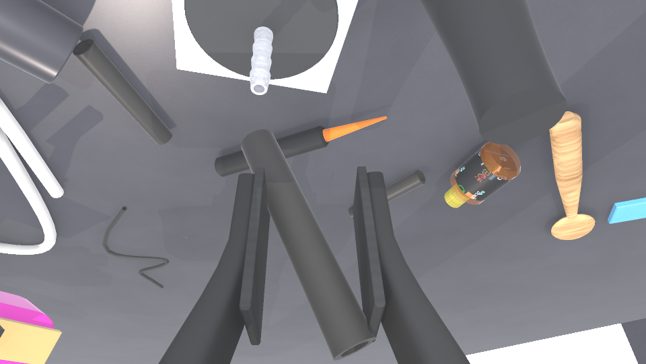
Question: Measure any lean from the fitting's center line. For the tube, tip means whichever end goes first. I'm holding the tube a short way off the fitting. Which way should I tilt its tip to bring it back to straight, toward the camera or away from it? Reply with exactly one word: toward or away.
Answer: toward

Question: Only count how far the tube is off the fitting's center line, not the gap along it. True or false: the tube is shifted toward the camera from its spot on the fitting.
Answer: False

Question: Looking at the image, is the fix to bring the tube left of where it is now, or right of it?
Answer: The fix is to bring it left.

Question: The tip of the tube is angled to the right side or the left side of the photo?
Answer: It is angled to the left side.

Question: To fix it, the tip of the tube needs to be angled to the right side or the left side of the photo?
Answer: It needs to be angled to the right side.
